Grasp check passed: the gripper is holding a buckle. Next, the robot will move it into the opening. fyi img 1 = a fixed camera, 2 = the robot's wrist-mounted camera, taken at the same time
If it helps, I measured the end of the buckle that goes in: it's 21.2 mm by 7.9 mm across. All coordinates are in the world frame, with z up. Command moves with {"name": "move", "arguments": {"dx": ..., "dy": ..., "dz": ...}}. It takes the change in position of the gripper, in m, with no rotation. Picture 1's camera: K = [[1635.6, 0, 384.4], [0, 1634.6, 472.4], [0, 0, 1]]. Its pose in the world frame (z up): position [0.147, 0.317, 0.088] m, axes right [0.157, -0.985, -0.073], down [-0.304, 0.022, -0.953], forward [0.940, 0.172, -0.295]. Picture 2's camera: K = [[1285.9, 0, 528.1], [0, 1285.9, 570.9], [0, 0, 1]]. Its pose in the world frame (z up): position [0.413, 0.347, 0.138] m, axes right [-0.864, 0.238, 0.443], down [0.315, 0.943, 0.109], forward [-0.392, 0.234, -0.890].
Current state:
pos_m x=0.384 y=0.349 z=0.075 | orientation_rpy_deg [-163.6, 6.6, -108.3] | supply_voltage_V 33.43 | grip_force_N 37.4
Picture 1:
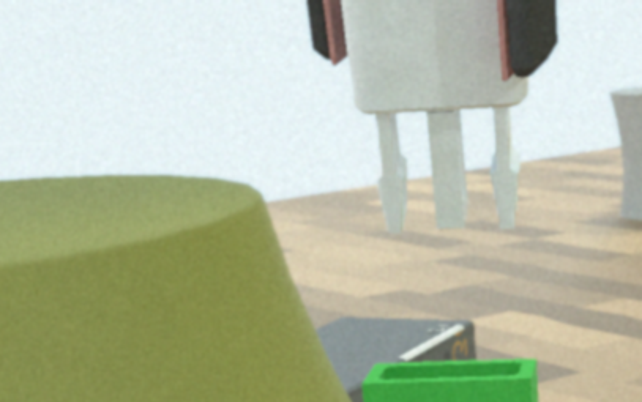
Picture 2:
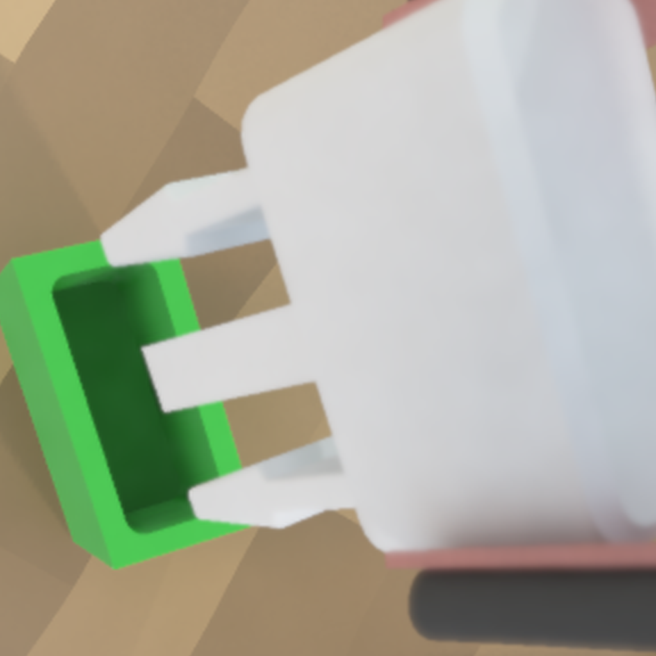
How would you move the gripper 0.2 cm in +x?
{"name": "move", "arguments": {"dx": 0.002, "dy": 0.000, "dz": 0.000}}
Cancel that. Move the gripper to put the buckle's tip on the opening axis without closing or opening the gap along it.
{"name": "move", "arguments": {"dx": 0.000, "dy": 0.002, "dz": 0.000}}
